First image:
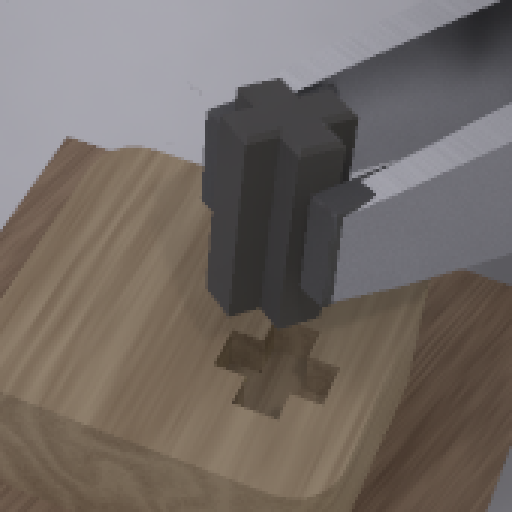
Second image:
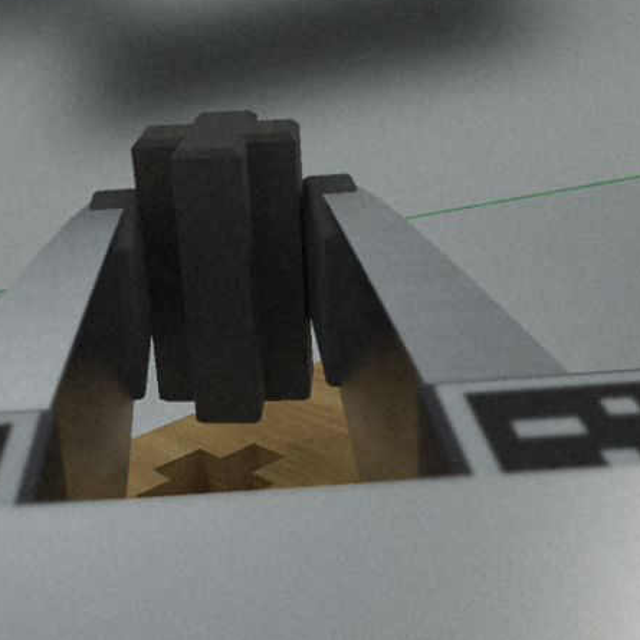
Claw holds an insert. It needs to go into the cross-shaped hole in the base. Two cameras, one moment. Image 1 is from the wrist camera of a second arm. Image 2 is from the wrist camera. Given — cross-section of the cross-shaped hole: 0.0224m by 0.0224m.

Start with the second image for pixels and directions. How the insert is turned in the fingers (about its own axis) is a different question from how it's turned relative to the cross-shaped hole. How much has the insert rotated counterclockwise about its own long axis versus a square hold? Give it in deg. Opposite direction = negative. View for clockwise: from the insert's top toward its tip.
-9

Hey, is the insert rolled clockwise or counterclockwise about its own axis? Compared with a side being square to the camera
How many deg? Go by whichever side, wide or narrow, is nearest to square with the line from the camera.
9° clockwise

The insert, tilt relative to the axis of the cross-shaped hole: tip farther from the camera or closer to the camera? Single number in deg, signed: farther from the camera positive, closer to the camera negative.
+9

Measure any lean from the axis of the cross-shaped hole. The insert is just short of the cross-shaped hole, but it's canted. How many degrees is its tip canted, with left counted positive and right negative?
+6°

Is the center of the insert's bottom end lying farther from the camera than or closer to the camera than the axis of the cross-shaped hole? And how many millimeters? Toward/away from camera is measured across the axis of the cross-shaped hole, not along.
3 mm closer

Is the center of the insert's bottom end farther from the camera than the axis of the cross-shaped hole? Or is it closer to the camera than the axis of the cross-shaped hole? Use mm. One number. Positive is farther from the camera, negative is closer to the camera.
-3

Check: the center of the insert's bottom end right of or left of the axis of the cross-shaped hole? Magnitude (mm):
7 mm right

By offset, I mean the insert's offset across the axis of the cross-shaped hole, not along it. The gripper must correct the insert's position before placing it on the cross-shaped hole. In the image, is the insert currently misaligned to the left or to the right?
To the right
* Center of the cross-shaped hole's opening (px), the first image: (277, 366)
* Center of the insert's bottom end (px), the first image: (269, 291)
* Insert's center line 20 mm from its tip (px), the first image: (279, 205)
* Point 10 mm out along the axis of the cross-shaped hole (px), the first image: (280, 334)
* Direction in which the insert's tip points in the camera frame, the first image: [-0.12, 0.75, 0.65]
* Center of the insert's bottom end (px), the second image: (238, 389)
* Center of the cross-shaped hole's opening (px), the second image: (210, 476)
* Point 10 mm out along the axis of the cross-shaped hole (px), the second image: (197, 416)
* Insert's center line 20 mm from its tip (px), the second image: (227, 265)
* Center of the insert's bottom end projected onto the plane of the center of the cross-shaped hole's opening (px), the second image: (256, 474)
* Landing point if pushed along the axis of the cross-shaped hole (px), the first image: (265, 336)
